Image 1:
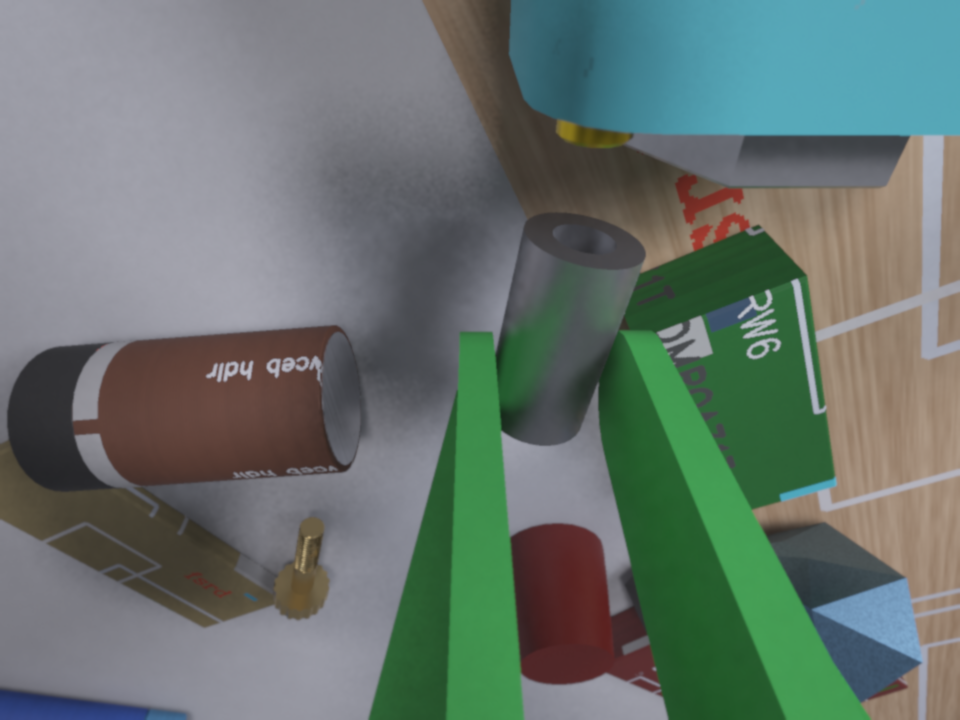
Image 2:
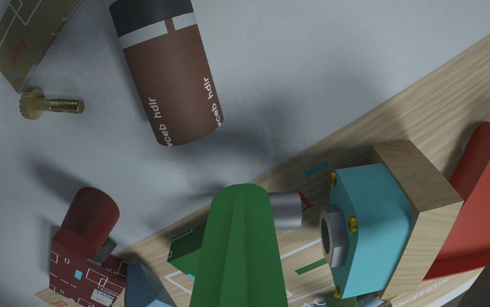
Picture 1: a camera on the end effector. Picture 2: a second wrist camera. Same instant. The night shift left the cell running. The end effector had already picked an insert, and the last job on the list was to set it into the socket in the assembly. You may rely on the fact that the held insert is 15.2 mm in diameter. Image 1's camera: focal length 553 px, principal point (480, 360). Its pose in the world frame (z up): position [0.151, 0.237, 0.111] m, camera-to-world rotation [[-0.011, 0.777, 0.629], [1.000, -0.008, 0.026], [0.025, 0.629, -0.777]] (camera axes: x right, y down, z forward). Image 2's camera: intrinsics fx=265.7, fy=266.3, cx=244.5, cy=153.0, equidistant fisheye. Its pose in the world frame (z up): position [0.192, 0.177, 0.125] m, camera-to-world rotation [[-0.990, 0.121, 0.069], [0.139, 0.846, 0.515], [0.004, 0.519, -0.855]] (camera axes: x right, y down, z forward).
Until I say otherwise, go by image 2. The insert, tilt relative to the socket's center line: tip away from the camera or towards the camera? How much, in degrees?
7° away

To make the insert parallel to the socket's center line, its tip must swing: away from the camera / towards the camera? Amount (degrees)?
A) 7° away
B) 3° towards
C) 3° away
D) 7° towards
D

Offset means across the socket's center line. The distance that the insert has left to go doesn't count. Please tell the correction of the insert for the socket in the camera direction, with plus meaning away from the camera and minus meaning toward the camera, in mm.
+10.2 mm

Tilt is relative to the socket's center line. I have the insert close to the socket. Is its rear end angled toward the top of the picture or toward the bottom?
Top

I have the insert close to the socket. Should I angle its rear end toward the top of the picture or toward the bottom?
Bottom

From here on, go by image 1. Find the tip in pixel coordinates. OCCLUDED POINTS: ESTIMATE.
(584, 238)

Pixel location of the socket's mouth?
(750, 145)

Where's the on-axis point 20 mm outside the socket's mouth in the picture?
(701, 303)

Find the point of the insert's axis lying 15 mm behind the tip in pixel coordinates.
(555, 337)

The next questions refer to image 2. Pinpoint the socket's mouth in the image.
(325, 236)

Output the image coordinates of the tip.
(297, 210)

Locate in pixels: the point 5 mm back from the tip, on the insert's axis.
(285, 211)

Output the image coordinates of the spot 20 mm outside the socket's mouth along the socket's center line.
(279, 242)

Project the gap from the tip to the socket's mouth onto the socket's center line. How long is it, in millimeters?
11.9 mm

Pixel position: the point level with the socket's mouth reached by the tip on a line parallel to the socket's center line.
(326, 206)

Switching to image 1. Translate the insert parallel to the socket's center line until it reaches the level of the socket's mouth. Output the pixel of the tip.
(599, 138)

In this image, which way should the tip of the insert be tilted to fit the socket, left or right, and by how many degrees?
Left, 8 degrees

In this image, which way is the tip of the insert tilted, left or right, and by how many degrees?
Right, 8 degrees
